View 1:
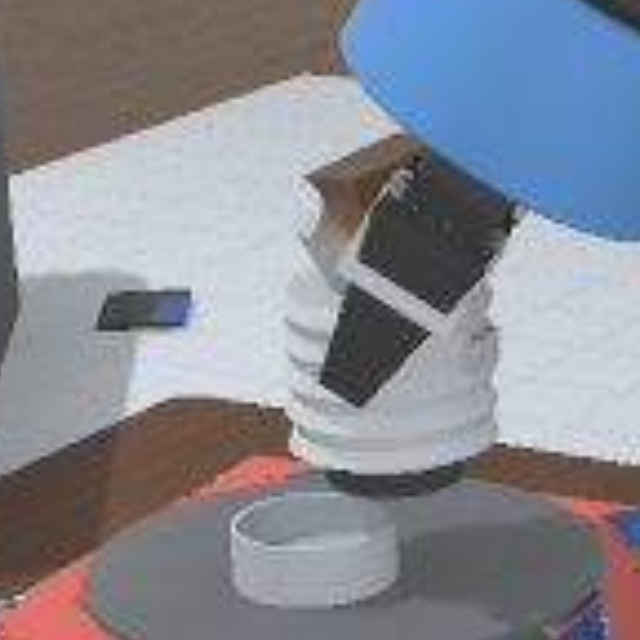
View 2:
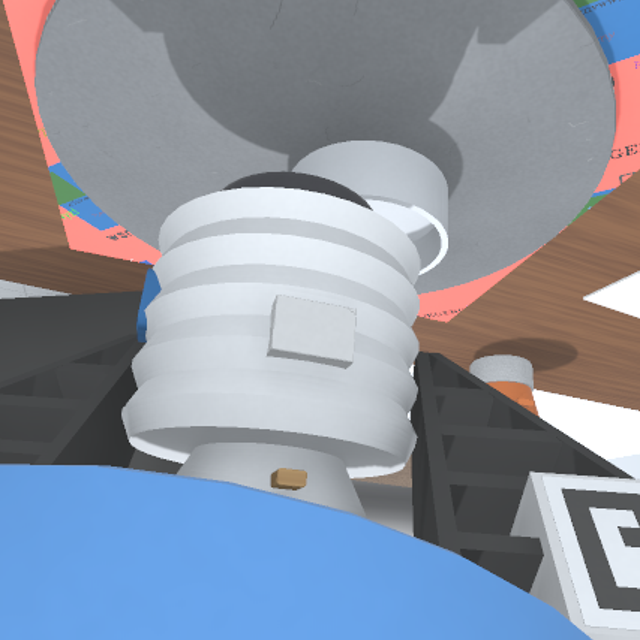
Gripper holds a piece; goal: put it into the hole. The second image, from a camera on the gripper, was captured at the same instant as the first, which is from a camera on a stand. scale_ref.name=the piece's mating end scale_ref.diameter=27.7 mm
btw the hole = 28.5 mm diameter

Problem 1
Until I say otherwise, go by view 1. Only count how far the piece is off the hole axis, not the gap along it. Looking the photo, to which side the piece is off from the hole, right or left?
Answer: Right
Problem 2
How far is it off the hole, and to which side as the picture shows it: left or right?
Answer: 16.4 mm to the right
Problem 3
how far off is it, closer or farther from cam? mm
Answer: farther, 7.4 mm
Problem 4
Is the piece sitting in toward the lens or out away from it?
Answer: out
